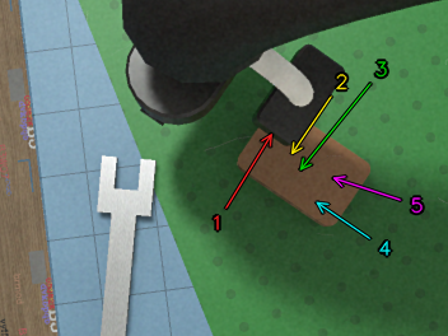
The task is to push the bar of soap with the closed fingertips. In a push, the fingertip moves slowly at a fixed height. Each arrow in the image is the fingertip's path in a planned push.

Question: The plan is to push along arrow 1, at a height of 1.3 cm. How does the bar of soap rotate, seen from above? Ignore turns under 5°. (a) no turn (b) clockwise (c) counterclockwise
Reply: b
